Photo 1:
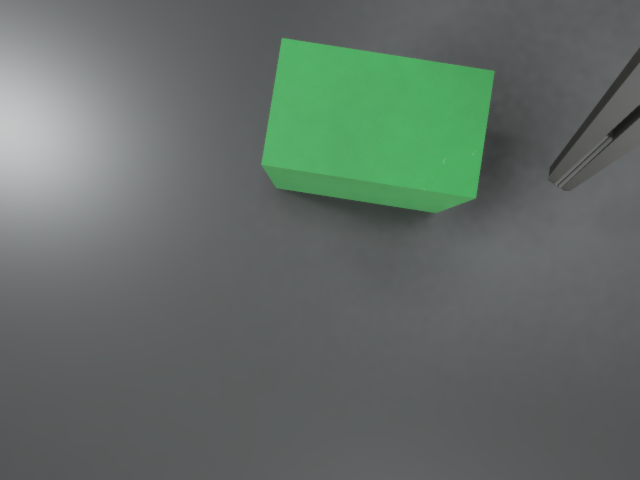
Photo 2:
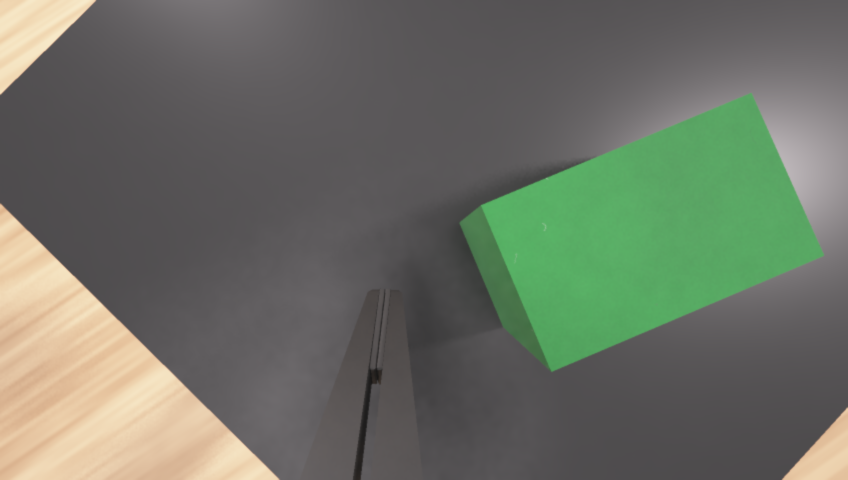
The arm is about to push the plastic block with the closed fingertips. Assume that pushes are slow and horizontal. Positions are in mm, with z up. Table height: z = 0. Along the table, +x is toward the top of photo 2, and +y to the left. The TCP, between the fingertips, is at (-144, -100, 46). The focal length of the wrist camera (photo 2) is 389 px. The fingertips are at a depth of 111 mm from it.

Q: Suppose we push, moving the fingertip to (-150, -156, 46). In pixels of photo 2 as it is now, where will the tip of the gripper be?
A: (582, 317)

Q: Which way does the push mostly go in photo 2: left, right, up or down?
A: right

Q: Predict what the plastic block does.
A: It slides, and turns counterclockwise by about 20° (seen from above).
